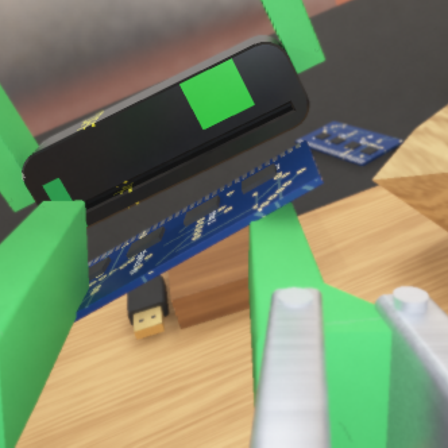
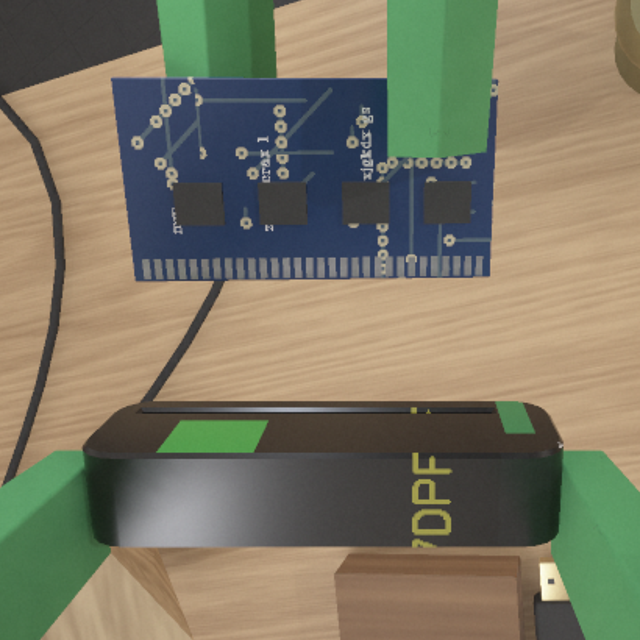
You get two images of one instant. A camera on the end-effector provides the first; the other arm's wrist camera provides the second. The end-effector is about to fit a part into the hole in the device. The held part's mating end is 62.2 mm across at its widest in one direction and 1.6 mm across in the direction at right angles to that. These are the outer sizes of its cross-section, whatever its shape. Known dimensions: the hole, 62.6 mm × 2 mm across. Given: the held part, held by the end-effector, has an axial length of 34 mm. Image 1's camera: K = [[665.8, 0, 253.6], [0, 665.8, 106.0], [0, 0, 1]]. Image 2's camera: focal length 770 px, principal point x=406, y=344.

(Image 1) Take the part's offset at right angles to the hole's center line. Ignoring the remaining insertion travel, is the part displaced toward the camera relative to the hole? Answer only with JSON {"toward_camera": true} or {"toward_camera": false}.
{"toward_camera": false}
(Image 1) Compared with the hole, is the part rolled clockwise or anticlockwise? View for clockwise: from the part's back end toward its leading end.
anticlockwise
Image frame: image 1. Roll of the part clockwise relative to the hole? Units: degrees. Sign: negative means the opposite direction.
-4
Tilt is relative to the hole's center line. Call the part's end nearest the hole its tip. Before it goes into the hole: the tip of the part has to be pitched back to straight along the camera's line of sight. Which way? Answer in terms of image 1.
Toward the lens
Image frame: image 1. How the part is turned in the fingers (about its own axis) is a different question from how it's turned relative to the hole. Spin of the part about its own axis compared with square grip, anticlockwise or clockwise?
anticlockwise
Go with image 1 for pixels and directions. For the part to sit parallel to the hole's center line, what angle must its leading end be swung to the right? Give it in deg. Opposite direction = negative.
-3
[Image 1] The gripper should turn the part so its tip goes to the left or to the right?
So the tip goes to the left.
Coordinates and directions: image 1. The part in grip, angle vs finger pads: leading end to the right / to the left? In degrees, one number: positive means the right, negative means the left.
2
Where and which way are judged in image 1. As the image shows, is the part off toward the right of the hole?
Yes
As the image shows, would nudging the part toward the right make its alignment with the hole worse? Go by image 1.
Yes
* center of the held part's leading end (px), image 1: x=191, y=207
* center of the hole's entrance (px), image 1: x=185, y=158
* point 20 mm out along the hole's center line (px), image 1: x=180, y=183
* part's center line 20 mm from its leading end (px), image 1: x=182, y=237
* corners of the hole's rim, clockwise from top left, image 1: x=81, y=204, x=287, y=104, x=291, y=111, x=85, y=211
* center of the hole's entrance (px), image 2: x=316, y=410
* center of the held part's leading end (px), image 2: x=315, y=278
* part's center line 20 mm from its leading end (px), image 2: x=311, y=163
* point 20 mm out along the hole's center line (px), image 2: x=313, y=300
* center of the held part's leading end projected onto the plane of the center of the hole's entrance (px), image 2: x=319, y=399
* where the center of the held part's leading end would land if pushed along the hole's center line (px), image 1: x=196, y=176
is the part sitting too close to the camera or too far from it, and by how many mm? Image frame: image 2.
too far from the camera, 5.7 mm
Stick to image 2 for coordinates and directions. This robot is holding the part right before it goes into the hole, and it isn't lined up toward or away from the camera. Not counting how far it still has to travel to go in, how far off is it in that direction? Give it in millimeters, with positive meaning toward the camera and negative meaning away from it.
-5.7 mm
